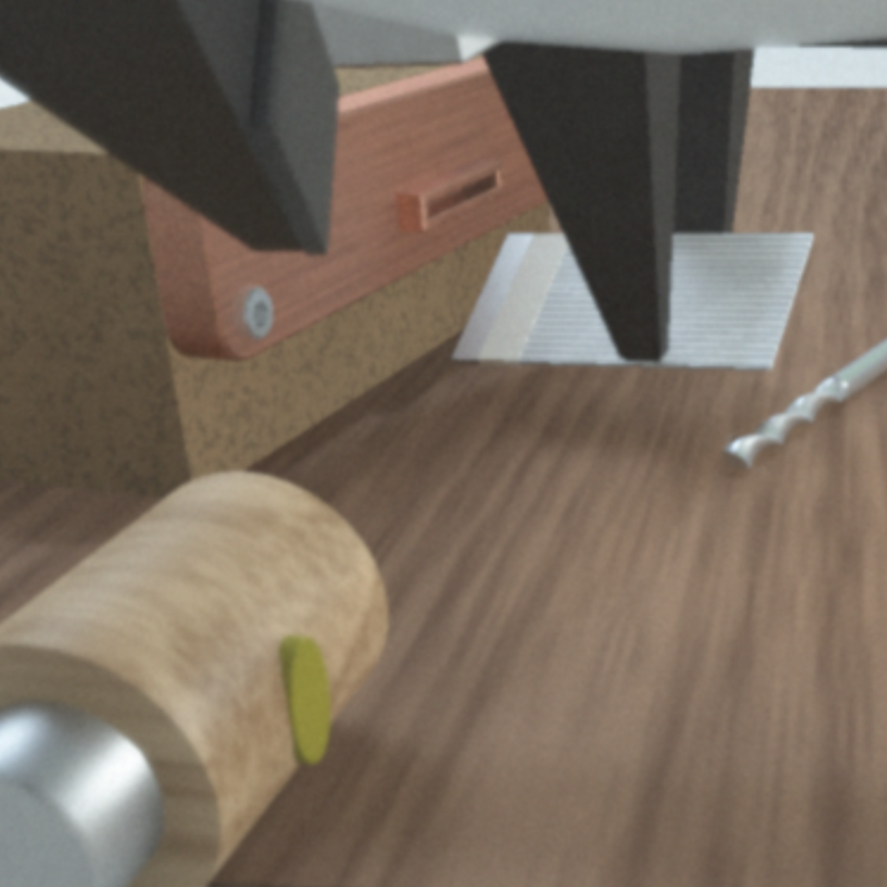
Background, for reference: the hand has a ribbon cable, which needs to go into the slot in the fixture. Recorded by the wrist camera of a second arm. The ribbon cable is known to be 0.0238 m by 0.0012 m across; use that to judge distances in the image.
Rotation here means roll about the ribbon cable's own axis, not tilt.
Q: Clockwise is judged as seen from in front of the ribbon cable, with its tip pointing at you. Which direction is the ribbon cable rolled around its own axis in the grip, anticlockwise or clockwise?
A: Clockwise

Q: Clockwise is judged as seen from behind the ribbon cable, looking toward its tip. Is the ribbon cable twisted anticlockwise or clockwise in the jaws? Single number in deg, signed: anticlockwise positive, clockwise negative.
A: 22

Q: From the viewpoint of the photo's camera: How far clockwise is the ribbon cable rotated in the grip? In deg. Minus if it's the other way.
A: -22
